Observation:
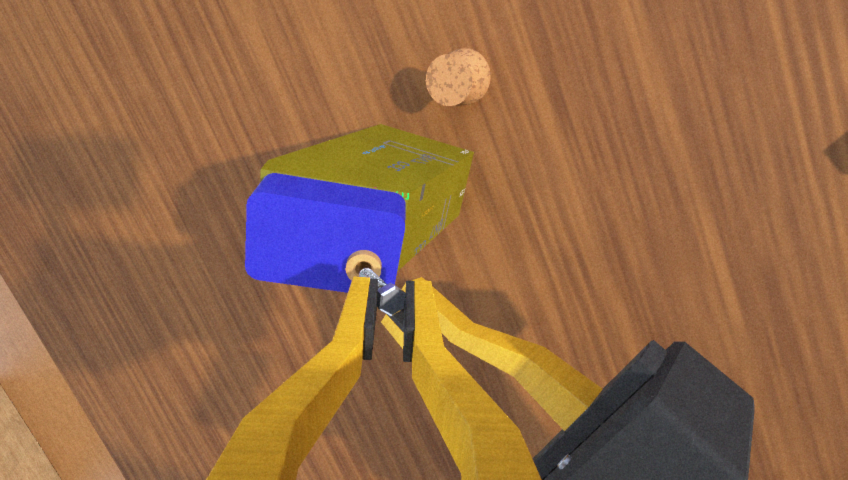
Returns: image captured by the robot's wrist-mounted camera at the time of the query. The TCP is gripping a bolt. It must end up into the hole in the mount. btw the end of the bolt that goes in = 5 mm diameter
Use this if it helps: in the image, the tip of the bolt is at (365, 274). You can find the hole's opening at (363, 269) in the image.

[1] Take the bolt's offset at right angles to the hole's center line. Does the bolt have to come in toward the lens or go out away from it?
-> out
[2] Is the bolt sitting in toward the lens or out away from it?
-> in
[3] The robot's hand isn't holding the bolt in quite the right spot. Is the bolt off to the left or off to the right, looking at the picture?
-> It's off to the right.
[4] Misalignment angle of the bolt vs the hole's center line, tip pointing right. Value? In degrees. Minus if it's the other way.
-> -21
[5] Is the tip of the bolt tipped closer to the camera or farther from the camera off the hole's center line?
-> Farther
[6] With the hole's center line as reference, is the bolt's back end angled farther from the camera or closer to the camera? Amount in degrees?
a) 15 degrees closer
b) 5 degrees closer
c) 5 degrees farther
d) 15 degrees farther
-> a
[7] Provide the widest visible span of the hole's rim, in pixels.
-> 17
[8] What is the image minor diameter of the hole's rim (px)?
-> 14
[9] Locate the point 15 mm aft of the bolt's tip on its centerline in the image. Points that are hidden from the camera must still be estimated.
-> (382, 290)
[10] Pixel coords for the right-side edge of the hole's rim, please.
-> (371, 271)
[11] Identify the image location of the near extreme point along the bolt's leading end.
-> (366, 267)
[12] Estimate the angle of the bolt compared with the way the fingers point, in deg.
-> 26
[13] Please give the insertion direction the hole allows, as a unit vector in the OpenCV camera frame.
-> [-0.02, -0.46, 0.89]
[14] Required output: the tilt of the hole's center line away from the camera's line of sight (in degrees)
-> 31
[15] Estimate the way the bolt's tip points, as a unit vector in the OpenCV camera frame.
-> [-0.43, -0.25, 0.87]
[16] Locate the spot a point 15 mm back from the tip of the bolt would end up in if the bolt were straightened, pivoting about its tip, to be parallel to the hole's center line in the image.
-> (361, 300)
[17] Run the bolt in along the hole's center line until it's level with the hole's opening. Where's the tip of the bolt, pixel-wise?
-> (366, 268)
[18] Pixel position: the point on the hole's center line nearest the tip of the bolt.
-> (362, 276)
